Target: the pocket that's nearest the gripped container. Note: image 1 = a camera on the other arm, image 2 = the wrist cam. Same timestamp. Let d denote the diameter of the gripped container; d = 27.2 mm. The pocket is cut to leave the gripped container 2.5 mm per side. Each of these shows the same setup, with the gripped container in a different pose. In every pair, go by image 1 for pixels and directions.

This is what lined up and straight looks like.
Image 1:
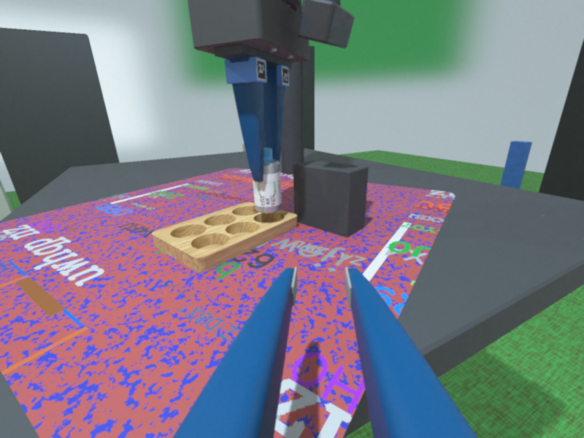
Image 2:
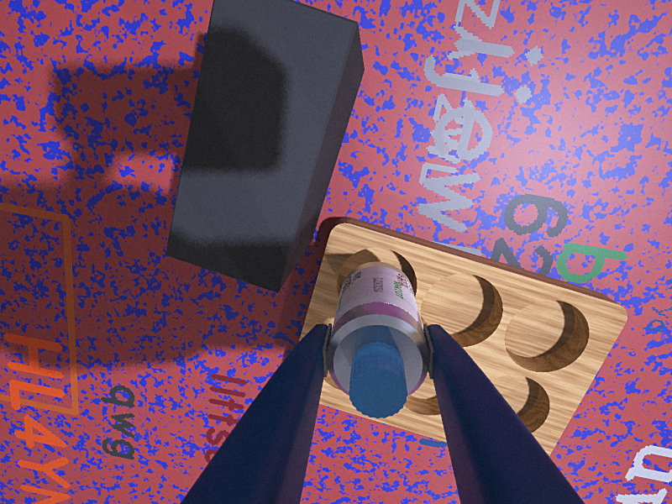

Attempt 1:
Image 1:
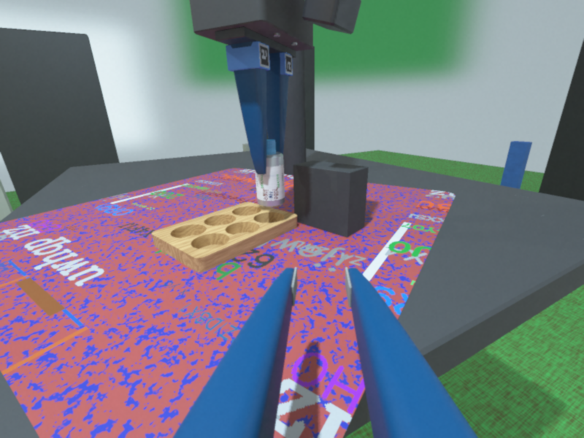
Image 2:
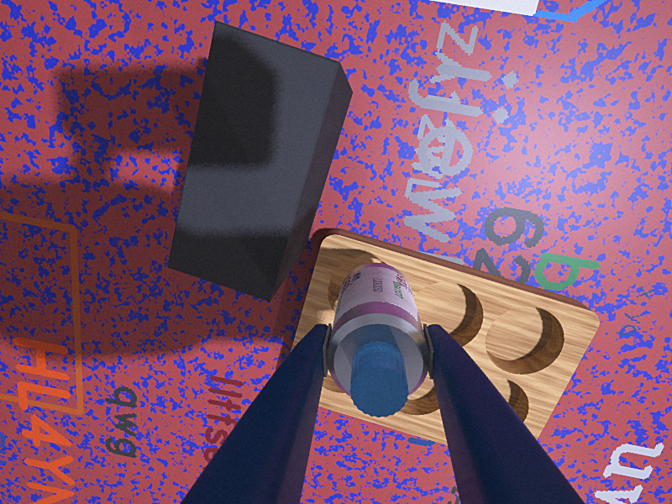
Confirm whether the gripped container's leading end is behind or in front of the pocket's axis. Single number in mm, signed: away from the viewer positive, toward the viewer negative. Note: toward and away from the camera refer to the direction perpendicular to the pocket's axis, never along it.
-6.8
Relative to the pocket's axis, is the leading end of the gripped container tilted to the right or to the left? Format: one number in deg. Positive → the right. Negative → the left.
0
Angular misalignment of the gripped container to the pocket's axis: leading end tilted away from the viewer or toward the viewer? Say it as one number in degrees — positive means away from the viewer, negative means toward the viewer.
1
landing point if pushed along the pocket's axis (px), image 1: (272, 219)

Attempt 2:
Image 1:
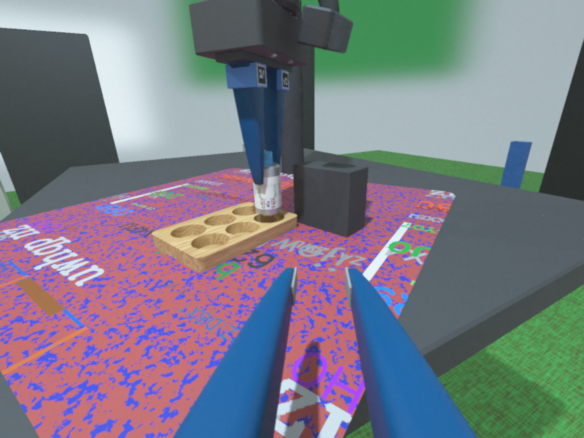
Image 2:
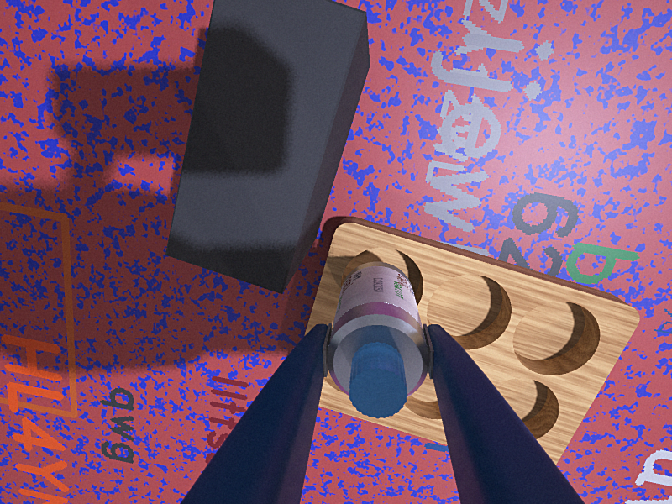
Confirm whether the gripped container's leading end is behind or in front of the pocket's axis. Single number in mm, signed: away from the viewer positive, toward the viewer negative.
2.2
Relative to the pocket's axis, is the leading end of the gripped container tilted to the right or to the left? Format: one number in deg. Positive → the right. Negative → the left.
0
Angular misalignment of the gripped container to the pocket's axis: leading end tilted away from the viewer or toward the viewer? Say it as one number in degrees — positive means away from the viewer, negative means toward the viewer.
0
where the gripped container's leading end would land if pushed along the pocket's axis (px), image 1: (269, 216)

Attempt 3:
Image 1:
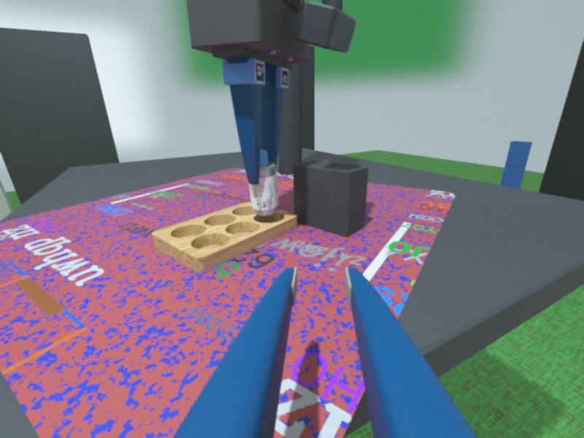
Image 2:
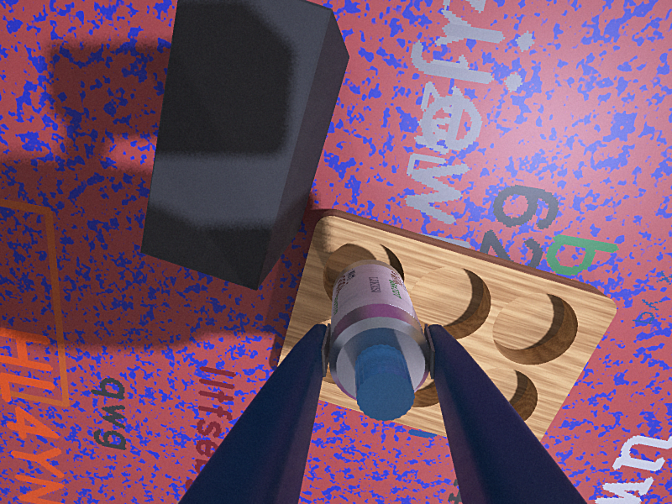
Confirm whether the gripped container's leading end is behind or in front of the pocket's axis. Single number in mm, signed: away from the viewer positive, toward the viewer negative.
-0.9
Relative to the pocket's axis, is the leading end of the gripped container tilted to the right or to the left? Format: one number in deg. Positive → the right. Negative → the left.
2
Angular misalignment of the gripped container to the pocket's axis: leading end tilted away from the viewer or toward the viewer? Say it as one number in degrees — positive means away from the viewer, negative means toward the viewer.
4
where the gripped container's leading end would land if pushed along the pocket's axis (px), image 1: (266, 217)
